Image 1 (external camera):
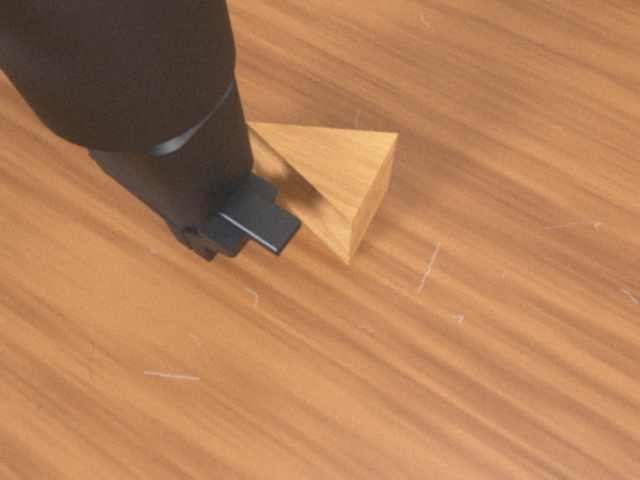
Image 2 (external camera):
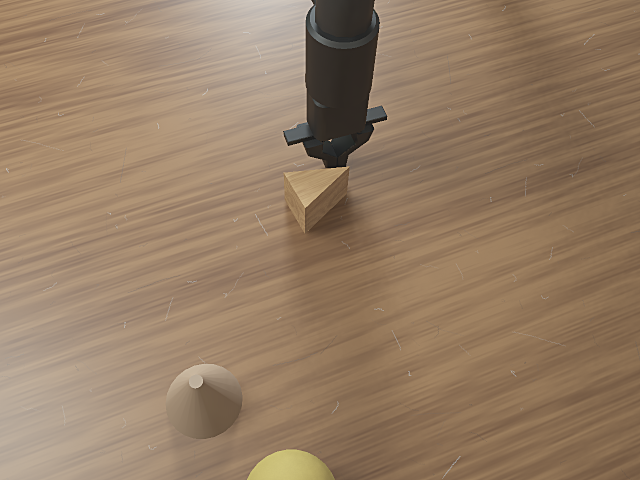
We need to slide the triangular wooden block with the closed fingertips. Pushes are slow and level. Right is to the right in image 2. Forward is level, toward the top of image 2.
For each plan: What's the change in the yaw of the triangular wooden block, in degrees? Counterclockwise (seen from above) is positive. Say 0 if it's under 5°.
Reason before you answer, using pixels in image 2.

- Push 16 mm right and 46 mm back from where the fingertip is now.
Center of mass: (312, 195)
Path: (333, 161) to (351, 203)
Looking along the push, its line passes 35 mm left of the center of mass.
Pushing on the left turns it clockwise.
Answer: -56
